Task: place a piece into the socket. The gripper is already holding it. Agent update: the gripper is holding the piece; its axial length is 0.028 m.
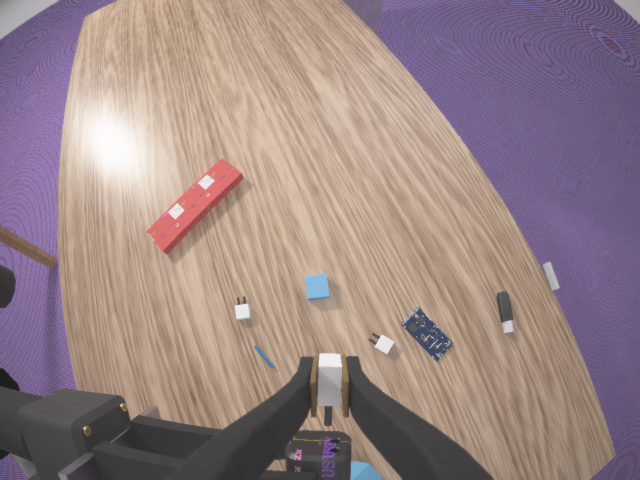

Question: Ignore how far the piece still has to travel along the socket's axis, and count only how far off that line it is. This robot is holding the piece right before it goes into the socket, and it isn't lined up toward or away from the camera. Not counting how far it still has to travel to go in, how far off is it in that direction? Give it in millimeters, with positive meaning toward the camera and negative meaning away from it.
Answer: -1.9 mm
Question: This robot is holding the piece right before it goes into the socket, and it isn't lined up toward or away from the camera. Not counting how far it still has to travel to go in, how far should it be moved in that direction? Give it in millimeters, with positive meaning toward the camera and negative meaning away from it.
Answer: +1.9 mm
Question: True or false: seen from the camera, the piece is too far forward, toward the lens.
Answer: False
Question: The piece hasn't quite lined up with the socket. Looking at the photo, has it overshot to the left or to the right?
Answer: It has overshot to the left.
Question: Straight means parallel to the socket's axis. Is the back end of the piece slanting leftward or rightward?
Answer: It slants rightward.
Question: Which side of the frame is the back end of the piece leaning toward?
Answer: Right
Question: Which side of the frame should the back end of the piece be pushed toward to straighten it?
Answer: Left
